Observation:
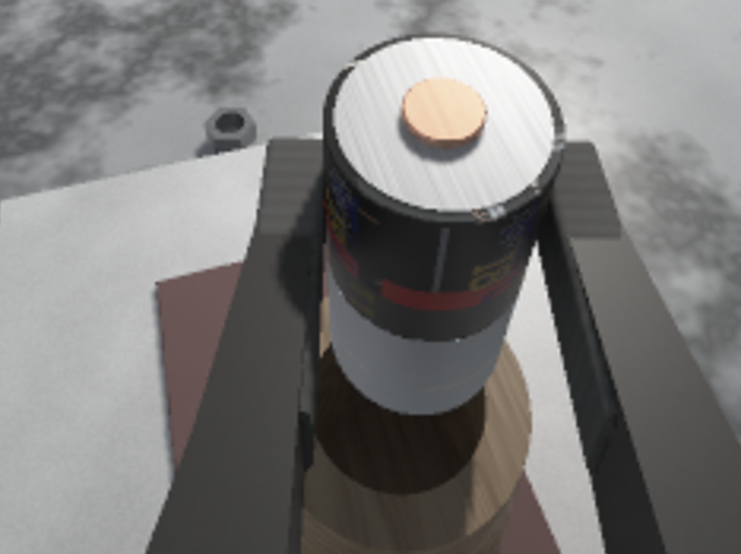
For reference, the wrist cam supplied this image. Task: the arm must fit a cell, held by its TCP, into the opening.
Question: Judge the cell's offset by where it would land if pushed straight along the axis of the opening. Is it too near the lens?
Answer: No
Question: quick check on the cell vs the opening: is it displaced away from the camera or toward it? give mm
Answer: away from the camera, 4.9 mm
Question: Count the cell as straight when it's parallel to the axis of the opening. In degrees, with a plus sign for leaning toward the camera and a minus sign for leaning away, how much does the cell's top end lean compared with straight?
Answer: +6°
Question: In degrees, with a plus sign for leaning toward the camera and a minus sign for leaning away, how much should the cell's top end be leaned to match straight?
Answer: -6°
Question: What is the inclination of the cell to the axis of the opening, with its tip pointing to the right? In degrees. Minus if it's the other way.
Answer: -1
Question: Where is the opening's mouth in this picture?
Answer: [397, 396]
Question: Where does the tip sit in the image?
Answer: [415, 324]
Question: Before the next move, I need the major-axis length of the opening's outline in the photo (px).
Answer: 182 px
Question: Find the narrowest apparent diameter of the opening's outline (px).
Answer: 174 px
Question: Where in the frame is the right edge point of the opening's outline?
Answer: [486, 408]
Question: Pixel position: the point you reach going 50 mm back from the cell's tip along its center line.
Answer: [443, 115]
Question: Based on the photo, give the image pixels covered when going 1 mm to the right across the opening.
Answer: 6.4
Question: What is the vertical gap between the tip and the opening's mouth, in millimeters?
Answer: 12.8 mm
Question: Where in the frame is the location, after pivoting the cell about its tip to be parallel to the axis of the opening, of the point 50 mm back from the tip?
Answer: [437, 79]
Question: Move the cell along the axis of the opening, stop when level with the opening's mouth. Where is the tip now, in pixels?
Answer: [411, 367]
